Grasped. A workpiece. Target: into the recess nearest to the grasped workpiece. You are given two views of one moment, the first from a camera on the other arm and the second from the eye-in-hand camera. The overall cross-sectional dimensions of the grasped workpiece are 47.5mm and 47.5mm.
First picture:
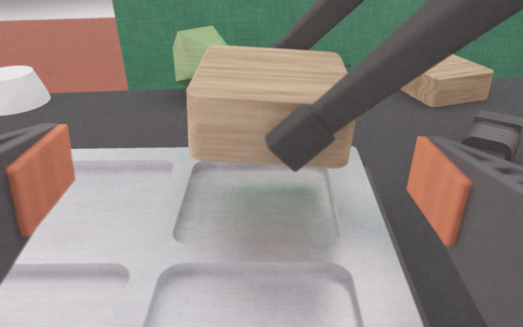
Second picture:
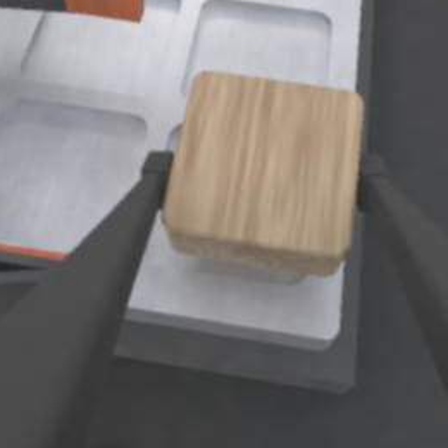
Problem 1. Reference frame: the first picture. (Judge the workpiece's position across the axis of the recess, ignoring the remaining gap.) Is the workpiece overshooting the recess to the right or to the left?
right

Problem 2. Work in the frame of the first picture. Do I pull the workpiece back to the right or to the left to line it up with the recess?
left

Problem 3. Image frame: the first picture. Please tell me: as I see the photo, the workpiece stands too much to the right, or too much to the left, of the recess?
Too much to the right

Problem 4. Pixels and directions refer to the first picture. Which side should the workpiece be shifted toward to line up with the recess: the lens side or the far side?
the lens side

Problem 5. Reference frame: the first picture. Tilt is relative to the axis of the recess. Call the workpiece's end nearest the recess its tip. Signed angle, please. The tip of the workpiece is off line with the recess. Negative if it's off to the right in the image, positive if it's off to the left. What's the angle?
4°

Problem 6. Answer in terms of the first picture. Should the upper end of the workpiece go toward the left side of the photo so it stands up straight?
Yes

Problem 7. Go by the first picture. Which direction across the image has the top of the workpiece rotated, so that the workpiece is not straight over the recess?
Right

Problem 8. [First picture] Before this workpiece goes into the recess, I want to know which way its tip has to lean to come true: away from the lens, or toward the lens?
Toward the lens

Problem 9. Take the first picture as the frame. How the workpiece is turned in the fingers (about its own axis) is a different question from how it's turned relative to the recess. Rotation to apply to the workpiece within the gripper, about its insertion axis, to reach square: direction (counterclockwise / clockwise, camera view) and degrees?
counterclockwise, 8°
